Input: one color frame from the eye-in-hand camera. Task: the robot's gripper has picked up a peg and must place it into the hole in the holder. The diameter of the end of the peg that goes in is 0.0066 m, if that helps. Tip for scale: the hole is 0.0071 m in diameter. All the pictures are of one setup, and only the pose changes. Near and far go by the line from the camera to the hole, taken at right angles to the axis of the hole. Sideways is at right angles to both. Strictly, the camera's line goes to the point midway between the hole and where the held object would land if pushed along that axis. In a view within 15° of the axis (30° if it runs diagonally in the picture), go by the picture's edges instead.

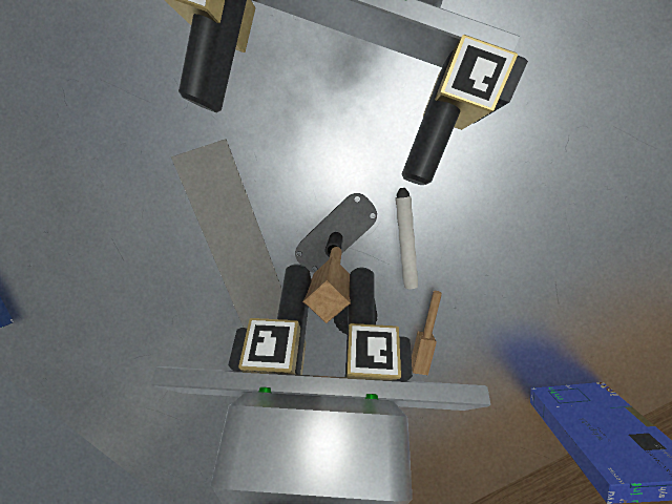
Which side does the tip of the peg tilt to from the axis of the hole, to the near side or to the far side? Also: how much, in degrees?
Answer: 0 degrees
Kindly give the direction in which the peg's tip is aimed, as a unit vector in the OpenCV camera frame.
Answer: [0.04, -0.27, 0.96]

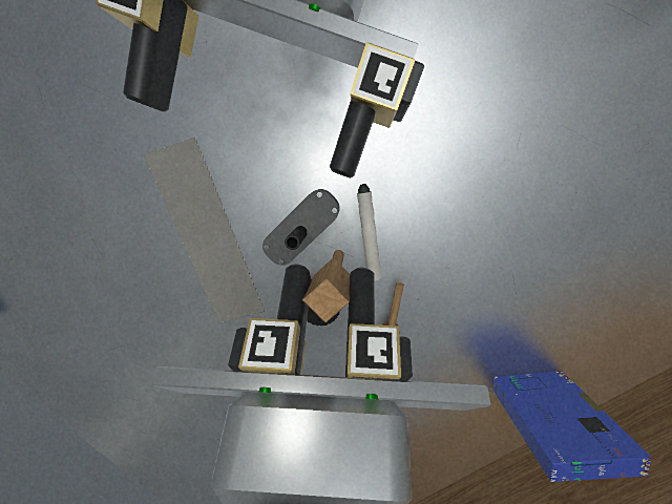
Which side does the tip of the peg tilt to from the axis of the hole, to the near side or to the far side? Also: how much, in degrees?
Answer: 1 degree to the far side
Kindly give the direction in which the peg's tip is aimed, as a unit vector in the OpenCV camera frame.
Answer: [0.06, -0.24, 0.97]

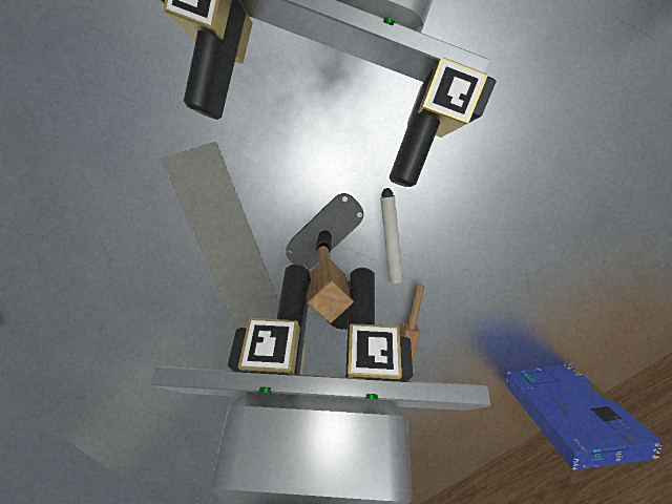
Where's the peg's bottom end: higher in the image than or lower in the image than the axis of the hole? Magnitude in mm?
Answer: 1.5 mm higher
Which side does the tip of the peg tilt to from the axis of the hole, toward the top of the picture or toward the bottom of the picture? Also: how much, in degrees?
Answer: 0 degrees
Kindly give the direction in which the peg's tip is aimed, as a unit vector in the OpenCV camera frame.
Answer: [-0.10, -0.28, 0.95]
